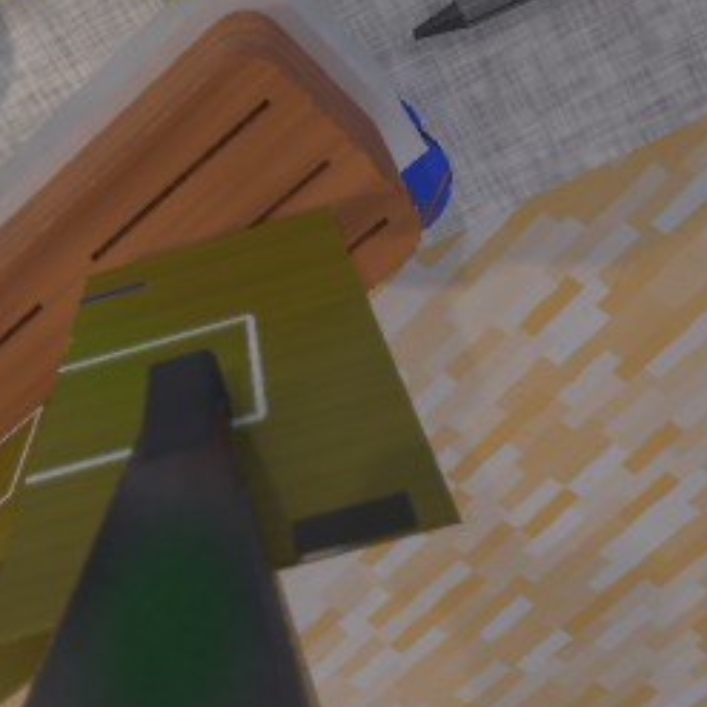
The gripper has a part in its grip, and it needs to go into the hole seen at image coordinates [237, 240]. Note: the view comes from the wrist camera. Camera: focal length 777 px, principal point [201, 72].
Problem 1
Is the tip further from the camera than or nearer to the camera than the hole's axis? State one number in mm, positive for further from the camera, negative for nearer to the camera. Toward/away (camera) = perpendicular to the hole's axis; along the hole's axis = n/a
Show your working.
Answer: Tip at [207, 241], hole at [237, 240]
Gap along the axis ≈ 5.2 mm
Pushed straight in, it lands at [208, 230]
Its miss has a component of 8.2 px nearer to the camera
Scale that way ≈ 4.07 px/mm
Offset = 8.2 / 4.07 = 2.0 mm
Answer: -2.0
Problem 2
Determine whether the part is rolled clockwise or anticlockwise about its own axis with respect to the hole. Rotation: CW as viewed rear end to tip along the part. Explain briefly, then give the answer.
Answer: Across its tip, its midline runs from [94, 274] to [322, 208]
Matched to the hole, that would run from [124, 318] to [294, 162]
So it's rolled about 27° clockwise
Answer: Clockwise
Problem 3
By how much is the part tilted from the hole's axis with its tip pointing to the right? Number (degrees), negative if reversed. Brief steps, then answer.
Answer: Tip at [207, 241]
30 mm back along its center line: [208, 314]
If it were straight, that would be at [200, 324]
The difference has a component of 8.3 px to the right
At about 5.64 px/mm, that's 8.3 / 5.64 = 1.5 mm
Its rear end leans asin(1.5 / 30) = 3° that way, so its tip points to the left
Answer: -3
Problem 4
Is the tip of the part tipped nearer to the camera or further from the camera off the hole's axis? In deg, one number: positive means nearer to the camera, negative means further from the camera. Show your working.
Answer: If it were straight, the part would be seen about 29° from end-on
It's seen about 25° from end-on
Its rear end leans 29 - 25 = 4° nearer to the camera, so its tip points further from the camera
Answer: -4
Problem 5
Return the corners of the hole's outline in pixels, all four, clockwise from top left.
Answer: [150, 309], [324, 160], [330, 166], [155, 314]
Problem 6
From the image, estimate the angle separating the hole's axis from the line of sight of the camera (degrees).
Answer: 28
